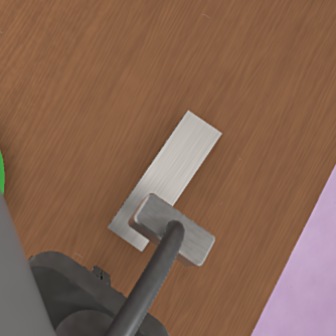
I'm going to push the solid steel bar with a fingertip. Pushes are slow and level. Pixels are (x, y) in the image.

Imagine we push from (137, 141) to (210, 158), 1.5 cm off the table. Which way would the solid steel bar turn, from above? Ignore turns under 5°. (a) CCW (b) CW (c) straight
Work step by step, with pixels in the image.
In the image, it goes mostly right.
The center of mass is at (164, 179).
The push's line passes above the center of mass.
Pushing right, above the center of mass, turns it clockwise.
Answer: b
